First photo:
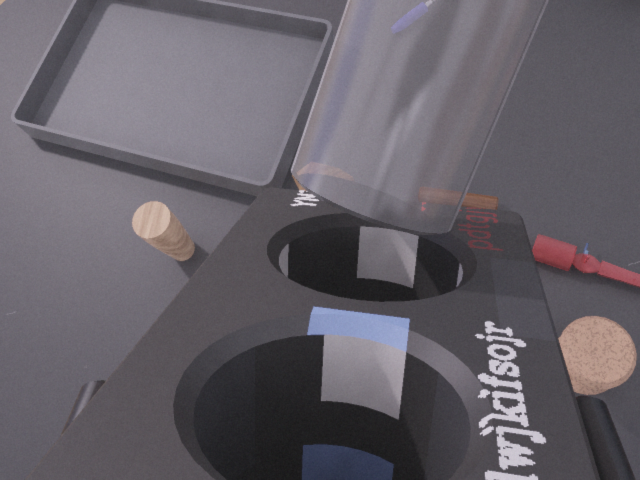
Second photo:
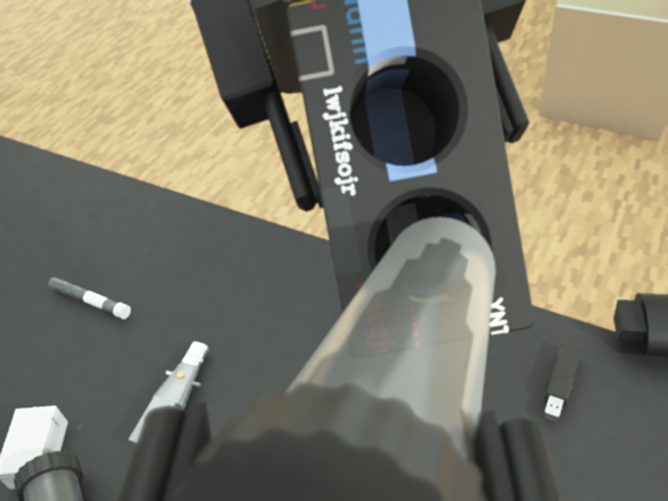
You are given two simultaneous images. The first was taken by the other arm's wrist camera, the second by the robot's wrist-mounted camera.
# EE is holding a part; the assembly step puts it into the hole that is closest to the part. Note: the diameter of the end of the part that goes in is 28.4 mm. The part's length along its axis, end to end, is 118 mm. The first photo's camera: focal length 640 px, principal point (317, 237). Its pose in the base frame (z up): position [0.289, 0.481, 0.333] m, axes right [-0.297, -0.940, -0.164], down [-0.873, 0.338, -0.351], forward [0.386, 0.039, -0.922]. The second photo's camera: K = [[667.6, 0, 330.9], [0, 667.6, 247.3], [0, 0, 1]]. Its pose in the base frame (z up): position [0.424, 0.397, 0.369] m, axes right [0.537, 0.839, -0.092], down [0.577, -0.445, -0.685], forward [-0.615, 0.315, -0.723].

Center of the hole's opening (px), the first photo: (371, 250)
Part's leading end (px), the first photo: (369, 202)
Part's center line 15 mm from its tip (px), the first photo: (401, 117)
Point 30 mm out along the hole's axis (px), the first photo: (385, 64)
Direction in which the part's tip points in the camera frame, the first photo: [-0.32, 0.90, 0.29]
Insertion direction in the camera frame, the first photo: [-0.04, 0.92, 0.40]
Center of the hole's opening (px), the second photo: (429, 249)
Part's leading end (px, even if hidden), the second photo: (440, 268)
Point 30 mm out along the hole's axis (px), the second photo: (445, 257)
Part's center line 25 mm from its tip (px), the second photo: (429, 298)
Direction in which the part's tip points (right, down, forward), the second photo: [0.26, -0.25, 0.93]
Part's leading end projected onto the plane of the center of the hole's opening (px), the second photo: (437, 266)
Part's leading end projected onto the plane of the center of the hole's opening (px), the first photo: (366, 238)

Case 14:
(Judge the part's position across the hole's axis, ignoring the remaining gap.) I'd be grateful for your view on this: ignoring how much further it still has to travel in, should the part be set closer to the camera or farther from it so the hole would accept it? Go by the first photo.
closer

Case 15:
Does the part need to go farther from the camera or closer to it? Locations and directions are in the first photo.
Closer to the camera, by 5.1 mm.

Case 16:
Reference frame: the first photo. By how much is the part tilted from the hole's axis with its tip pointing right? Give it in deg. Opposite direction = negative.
-16

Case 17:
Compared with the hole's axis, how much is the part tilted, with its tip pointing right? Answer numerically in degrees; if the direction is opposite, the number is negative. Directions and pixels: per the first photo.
-16

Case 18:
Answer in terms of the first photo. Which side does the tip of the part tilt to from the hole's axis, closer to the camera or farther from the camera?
Closer
